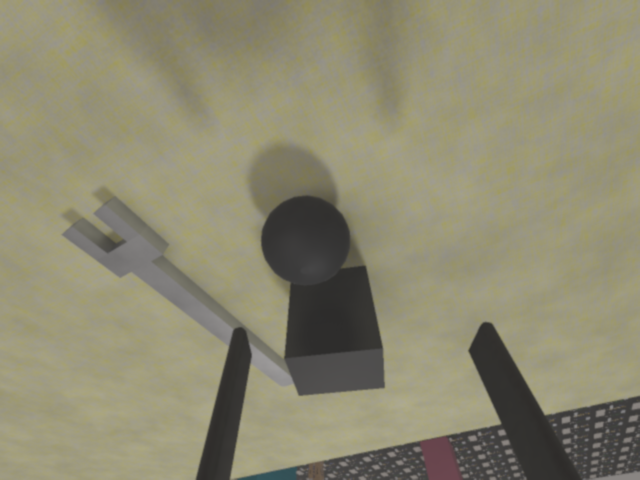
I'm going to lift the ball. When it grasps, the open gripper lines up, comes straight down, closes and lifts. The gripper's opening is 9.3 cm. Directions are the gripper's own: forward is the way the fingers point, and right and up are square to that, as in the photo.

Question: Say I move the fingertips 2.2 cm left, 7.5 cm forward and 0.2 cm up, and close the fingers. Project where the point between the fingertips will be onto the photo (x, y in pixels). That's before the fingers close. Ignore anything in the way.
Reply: [309, 232]

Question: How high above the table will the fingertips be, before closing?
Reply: 2.3 cm

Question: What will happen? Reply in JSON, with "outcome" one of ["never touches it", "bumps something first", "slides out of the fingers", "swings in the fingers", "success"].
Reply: {"outcome": "success"}
